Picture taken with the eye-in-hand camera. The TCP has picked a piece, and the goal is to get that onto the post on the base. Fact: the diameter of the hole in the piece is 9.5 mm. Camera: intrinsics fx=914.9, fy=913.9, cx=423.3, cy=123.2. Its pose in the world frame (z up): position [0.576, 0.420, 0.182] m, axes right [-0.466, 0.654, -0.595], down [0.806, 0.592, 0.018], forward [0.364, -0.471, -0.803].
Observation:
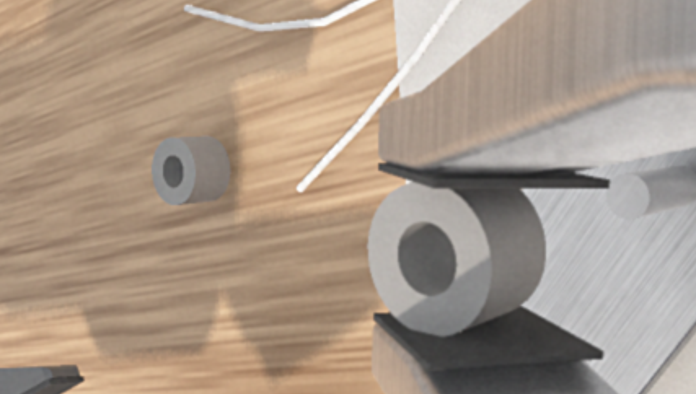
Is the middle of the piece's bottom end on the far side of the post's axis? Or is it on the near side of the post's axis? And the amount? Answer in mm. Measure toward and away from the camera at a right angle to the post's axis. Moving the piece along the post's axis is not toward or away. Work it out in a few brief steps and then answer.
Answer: Leading end at x=485, y=242, post at x=627, y=196
Gap along the axis ≈ 44.5 mm
Pushed straight on, it lands at x=621, y=211
Its miss has a component of 9.2 px to the far side
Scale that way ≈ 5.25 px/mm
Offset = 9.2 / 5.25 = 1.8 mm
So: far side, 1.8 mm
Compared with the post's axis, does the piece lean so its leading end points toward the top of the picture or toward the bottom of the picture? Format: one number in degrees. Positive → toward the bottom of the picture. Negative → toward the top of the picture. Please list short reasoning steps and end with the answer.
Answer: Leading end at x=485, y=242
10 mm back along its center line: x=441, y=254
If it were straight, that would be at x=443, y=251
The difference has a component of 2.3 px toward the bottom of the picture
At about 7.83 px/mm, that's 2.3 / 7.83 = 0.3 mm
Its rear end leans asin(0.3 / 10) = 2° that way, so its leading end points toward the top of the picture
So: -2
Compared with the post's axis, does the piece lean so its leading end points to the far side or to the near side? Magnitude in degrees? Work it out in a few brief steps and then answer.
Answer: Leading end at x=485, y=242
10 mm back along its center line: x=441, y=254
If it were straight, that would be at x=443, y=251
The difference has a component of 2.1 px to the far side
At about 6.25 px/mm, that's 2.1 / 6.25 = 0.3 mm
Its rear end leans asin(0.3 / 10) = 2° that way, so its leading end points to the near side
So: near side, 2°
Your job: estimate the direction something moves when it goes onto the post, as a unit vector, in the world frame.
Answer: [0.00, 0.00, -1.00]
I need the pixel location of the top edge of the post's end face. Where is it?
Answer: x=621, y=173
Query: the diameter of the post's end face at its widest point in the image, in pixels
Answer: 47 px
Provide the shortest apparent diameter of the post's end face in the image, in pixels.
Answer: 43 px
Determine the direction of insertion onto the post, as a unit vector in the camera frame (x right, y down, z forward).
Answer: [0.60, -0.02, 0.80]
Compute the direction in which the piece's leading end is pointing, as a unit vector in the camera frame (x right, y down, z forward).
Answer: [0.61, -0.06, 0.79]
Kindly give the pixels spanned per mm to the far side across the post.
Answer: 5.3
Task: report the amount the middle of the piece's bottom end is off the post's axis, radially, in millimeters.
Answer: 3.0 mm
